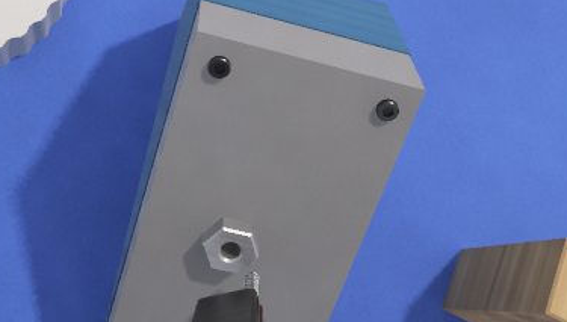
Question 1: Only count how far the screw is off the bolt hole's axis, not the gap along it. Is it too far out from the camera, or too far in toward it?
Too far out from the camera, 4.8 mm.
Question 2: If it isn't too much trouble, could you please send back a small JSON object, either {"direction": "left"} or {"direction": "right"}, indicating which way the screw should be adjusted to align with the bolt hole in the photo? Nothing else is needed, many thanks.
{"direction": "left"}
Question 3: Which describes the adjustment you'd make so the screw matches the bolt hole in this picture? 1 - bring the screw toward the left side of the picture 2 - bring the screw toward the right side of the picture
1
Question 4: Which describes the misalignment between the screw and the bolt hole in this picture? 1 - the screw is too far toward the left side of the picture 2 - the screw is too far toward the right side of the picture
2
